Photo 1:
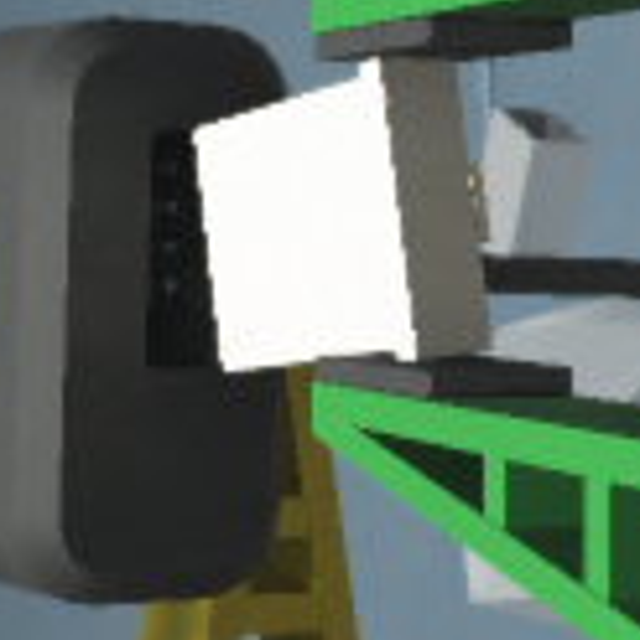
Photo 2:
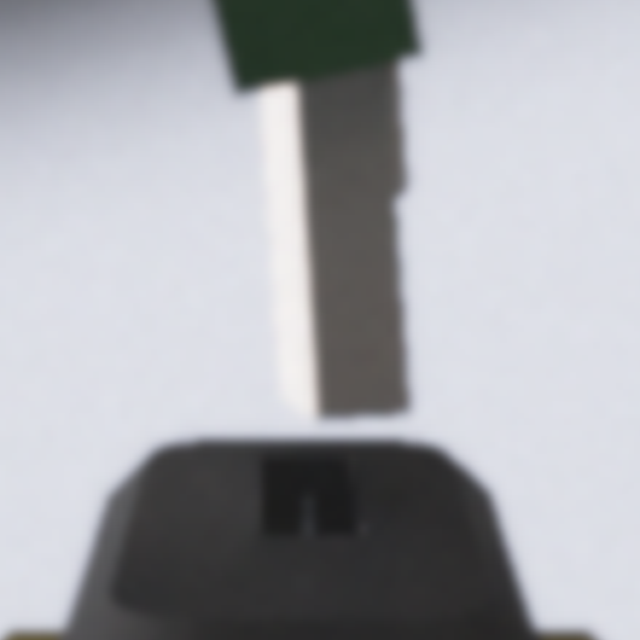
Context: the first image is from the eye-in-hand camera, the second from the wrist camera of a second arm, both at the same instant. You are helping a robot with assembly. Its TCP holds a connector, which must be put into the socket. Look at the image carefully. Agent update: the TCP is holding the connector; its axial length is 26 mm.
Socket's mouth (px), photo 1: (181, 247)
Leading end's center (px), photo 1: (239, 247)
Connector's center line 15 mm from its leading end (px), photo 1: (347, 224)
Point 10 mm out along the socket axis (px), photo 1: (255, 249)
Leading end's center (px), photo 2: (344, 407)
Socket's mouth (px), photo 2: (308, 492)
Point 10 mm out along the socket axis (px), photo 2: (308, 316)
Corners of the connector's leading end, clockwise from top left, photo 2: (281, 399), (372, 393), (415, 416), (311, 424)
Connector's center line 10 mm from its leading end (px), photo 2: (332, 229)
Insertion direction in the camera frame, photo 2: [0.00, 1.00, 0.06]
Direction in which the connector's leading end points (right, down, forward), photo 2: [0.06, 1.00, -0.07]
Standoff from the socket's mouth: 4.8 mm
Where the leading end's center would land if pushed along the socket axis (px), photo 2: (344, 492)
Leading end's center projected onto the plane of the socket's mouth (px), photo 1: (204, 246)

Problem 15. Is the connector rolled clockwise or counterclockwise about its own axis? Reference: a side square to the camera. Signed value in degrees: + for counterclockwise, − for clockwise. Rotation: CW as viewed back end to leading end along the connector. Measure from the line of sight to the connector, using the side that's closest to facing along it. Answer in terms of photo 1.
-6

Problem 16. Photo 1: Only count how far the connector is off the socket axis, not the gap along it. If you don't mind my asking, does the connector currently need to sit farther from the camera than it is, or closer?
closer

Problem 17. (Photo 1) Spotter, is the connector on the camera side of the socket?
No

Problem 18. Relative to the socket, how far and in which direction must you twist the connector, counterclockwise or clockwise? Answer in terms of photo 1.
Twist it 6° clockwise.

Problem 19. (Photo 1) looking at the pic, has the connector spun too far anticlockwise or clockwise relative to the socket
anticlockwise

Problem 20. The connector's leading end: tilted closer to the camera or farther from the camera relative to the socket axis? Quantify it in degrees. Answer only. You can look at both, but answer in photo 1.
4° farther

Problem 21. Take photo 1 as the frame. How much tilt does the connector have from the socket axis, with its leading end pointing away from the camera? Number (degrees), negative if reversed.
4

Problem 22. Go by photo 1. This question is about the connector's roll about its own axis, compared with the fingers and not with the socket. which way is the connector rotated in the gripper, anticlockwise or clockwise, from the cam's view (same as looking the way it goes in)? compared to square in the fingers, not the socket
anticlockwise

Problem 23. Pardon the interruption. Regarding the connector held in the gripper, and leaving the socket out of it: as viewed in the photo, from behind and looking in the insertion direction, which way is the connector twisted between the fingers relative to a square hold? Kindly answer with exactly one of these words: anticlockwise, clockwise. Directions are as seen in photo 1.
anticlockwise

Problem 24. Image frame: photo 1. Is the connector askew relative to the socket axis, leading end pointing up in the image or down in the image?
Down

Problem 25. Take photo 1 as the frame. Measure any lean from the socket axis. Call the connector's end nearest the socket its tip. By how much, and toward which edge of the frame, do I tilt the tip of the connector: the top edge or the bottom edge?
7° toward the top edge
